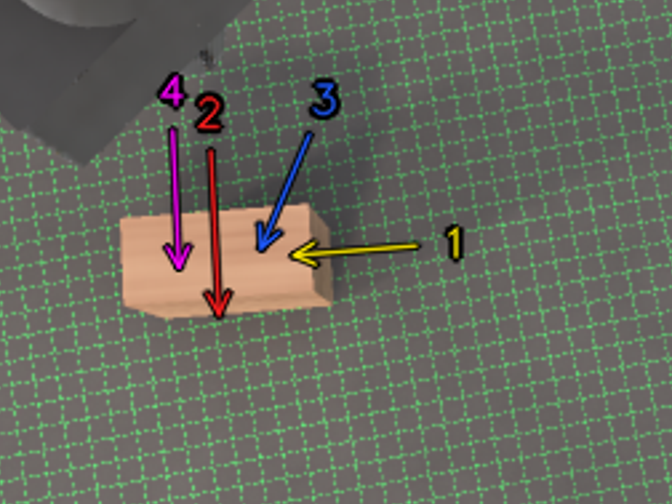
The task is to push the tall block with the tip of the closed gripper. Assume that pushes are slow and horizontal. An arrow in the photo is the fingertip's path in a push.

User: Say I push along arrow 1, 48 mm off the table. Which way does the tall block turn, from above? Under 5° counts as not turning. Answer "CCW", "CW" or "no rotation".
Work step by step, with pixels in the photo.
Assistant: The push goes from (416, 245) to (293, 255).
In the photo, it goes mostly left.
The center of mass is at (232, 264). Projected to the push's height, it's at (225, 259).
The push's line passes through the center of mass.
Pushing left, through the center of mass, slides it with almost no turn.
Answer: no rotation
